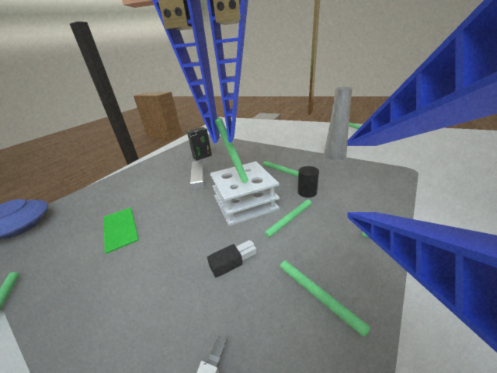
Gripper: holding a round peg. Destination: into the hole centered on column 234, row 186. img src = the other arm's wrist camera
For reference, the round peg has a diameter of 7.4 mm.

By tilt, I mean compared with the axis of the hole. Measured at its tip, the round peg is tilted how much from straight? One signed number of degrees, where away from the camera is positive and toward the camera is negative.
-6°

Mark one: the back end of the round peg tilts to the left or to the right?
left

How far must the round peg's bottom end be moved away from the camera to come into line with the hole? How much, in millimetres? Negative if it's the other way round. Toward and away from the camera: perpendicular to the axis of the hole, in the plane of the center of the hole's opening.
-2.7

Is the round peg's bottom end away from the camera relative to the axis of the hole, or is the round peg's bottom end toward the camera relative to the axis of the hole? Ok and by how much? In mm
away, 2.7 mm

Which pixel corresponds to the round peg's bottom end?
[245, 181]

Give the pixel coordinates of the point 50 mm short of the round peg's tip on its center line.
[226, 138]

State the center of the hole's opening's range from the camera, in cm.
23.3 cm

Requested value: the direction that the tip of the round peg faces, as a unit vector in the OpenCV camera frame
[0.37, 0.82, 0.43]

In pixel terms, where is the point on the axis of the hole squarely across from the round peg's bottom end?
[233, 184]

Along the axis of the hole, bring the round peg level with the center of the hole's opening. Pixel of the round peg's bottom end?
[245, 183]
